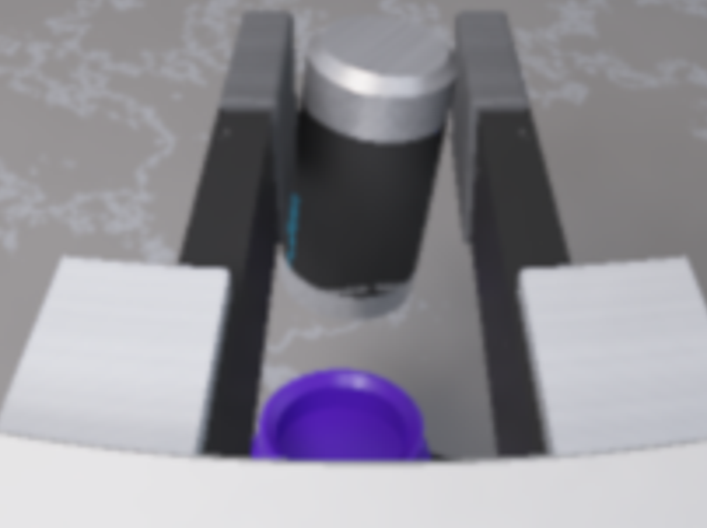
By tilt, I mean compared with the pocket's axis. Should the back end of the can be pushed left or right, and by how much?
Left, 5.4°
